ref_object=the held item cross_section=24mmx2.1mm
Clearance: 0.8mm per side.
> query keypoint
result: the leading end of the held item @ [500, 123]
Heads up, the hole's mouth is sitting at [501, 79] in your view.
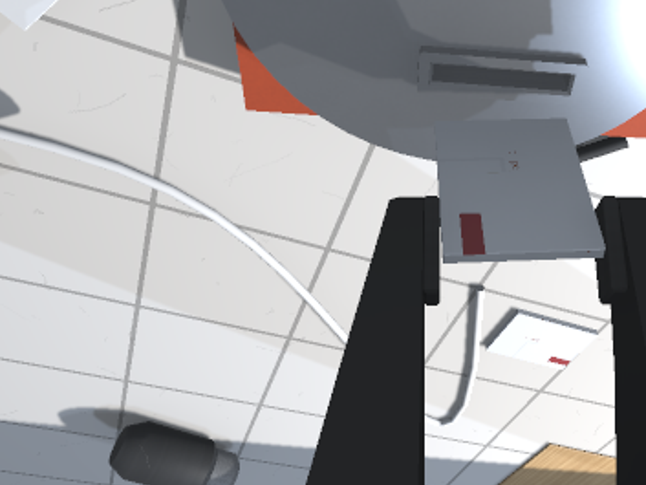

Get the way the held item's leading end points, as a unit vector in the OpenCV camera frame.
[-0.07, -0.70, 0.72]
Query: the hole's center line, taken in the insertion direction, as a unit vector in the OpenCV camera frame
[-0.02, -0.69, 0.72]
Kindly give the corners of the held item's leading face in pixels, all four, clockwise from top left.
[434, 120], [566, 117], [564, 126], [434, 129]
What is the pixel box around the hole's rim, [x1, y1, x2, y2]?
[431, 65, 572, 93]
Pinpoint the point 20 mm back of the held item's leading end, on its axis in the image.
[514, 199]
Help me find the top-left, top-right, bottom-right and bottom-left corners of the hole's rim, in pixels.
[433, 65], [572, 76], [567, 93], [431, 82]
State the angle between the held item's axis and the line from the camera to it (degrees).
38
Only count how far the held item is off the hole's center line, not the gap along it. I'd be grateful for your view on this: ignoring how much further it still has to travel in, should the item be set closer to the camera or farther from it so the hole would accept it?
closer
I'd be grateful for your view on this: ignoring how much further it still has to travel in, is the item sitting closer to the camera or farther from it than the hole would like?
farther
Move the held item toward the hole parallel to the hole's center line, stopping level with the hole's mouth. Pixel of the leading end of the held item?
[498, 103]
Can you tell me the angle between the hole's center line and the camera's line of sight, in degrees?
33
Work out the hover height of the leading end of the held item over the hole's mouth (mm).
6.3
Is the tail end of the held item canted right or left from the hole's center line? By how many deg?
2 degrees right
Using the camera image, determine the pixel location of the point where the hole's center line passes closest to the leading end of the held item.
[504, 99]
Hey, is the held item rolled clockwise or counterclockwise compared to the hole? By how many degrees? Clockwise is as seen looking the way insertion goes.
5 degrees counterclockwise
